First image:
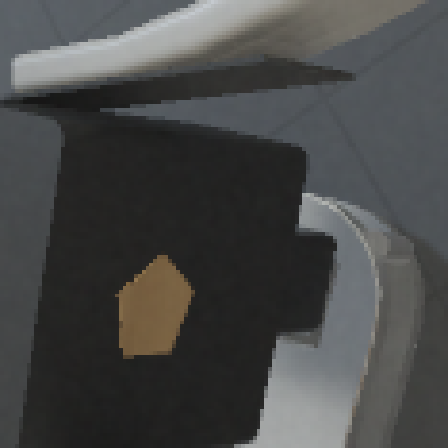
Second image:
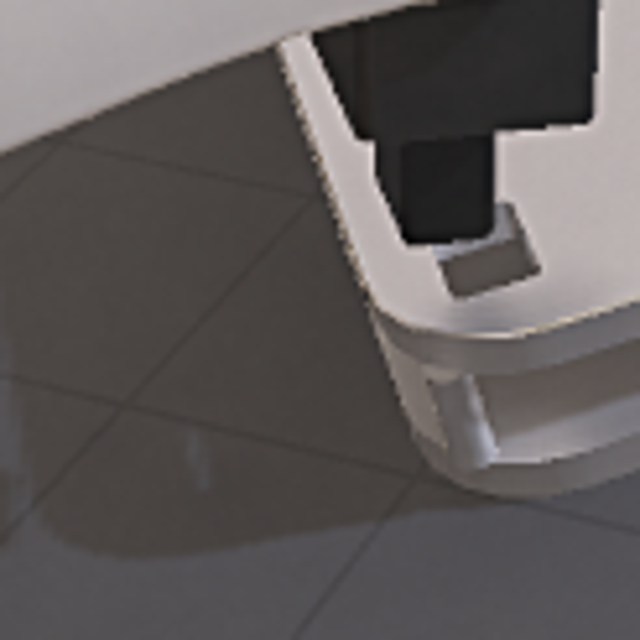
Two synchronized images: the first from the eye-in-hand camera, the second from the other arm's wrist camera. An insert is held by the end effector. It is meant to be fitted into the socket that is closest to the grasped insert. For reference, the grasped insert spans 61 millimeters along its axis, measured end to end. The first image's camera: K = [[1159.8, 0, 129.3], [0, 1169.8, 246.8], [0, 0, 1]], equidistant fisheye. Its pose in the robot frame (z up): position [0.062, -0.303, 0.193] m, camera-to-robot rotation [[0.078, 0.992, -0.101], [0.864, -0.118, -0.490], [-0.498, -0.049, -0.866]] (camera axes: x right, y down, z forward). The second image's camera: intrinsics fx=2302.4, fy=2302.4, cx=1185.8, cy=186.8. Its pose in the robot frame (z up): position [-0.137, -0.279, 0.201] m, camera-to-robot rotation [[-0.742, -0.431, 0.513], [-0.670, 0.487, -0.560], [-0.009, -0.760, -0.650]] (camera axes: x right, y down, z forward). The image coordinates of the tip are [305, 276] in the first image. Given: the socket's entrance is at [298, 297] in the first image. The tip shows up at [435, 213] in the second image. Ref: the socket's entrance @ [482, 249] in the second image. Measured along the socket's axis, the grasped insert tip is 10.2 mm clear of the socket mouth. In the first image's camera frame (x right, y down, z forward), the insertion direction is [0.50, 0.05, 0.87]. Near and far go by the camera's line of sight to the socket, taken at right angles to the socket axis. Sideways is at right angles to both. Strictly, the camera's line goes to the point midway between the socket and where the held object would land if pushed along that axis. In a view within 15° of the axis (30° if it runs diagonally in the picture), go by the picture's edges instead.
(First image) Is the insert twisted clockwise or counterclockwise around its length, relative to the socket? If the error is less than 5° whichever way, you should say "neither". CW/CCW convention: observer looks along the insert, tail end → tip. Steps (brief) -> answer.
Across its tip, its midline runs from [297, 320] to [313, 232]
Matched to the socket, that would run from [296, 320] to [313, 233]
So it's rolled about 1° counterclockwise
Answer: neither
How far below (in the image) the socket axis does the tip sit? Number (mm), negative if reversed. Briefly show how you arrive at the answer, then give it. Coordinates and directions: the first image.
Tip at [305, 276], socket at [298, 297]
Gap along the axis ≈ 10.2 mm
Pushed straight in, it lands at [329, 278]
Its miss has a component of 20.6 px up in the image
Scale that way ≈ 6.56 px/mm
Offset = 20.6 / 6.56 = 3.1 mm
Answer: -3.1
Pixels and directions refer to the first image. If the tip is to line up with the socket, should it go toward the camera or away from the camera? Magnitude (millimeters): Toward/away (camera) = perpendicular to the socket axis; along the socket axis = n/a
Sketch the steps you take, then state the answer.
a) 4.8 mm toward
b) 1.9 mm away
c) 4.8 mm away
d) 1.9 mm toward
The first image: tip at [305, 276], socket at [298, 297]
The second image: tip at [435, 213], socket at [482, 249]
Let g be the gap along the axis, d the offset away from the first image's camera, and s the offset downward in the first image
s ≈ -3.1 mm
In the first image it looks -0.8 mm out along the axis: 0.37 g + 0.93 d + 0.02 s = -0.8
In the second image it looks 5.0 mm out along the axis: 0.77 g + 0.18 d + 0.61 s = 5.0
Solving: g = 10.1 mm, d = -4.8 mm
Answer: c
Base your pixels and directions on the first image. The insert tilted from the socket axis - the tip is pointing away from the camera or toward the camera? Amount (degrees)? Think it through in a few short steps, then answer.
Tip at [305, 276]
50 mm back along its center line: [42, 284]
If it were straight, that would be at [134, 264]
The difference has a component of 99.9 px away from the camera
At about 7.71 px/mm, that's 99.9 / 7.71 = 13.0 mm
Its tail end leans asin(13.0 / 50) = 15° that way, so its tip points toward the camera
Answer: Toward, 15°
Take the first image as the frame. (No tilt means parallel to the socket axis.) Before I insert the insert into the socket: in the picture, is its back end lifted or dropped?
Dropped
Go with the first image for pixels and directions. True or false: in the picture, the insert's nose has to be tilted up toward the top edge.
False
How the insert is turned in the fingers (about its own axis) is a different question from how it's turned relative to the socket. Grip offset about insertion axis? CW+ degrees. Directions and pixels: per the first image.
+13°
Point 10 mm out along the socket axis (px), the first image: [274, 297]
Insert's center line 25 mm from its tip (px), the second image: [436, 5]
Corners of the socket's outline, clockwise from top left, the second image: [422, 225], [510, 198], [544, 273], [453, 302]
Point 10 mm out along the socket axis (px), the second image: [463, 182]
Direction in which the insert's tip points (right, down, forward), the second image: [-0.16, 0.87, 0.47]
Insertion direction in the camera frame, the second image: [0.01, 0.76, 0.65]
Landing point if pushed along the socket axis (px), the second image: [455, 282]
